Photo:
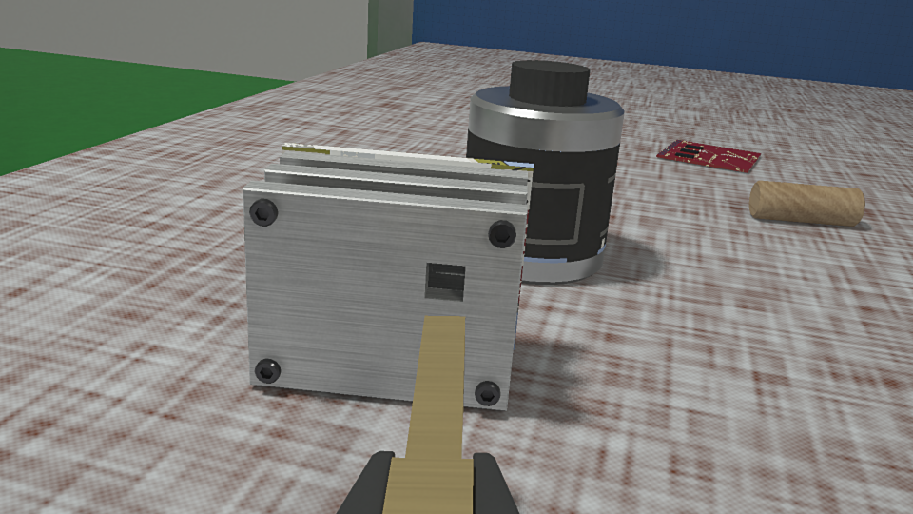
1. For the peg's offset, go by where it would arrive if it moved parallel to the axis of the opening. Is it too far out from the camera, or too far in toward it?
Too far in toward the camera, 1.9 mm.
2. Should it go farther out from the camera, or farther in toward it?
Farther out from the camera, 1.9 mm.
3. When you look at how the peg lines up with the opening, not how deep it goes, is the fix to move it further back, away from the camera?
Yes
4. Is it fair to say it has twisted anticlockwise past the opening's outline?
Yes
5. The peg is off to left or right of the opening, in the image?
Right
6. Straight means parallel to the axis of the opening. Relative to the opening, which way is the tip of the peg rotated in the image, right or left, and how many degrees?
Left, 4 degrees
